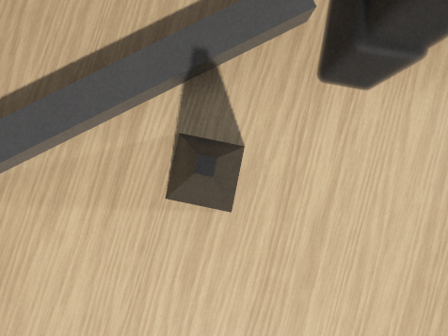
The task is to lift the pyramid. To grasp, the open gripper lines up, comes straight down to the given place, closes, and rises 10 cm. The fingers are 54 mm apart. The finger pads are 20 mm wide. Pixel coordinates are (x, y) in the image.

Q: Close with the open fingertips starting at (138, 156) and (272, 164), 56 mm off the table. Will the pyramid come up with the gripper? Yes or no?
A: Yes
